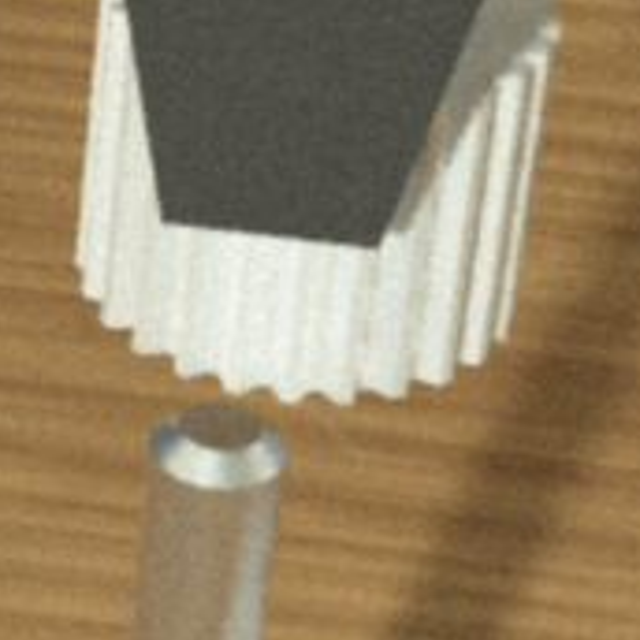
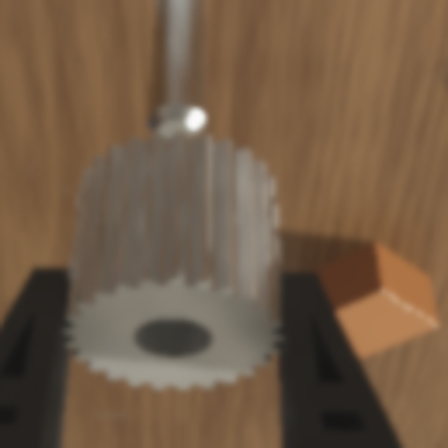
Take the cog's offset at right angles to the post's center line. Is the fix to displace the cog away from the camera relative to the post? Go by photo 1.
Yes
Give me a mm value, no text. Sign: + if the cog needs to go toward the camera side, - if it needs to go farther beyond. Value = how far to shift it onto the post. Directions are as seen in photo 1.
-1
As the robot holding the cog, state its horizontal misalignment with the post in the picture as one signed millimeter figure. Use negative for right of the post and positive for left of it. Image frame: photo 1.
-3 mm
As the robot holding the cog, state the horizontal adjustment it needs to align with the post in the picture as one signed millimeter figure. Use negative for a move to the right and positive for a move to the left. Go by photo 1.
+3 mm
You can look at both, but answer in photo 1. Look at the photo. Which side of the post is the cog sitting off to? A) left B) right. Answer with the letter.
B
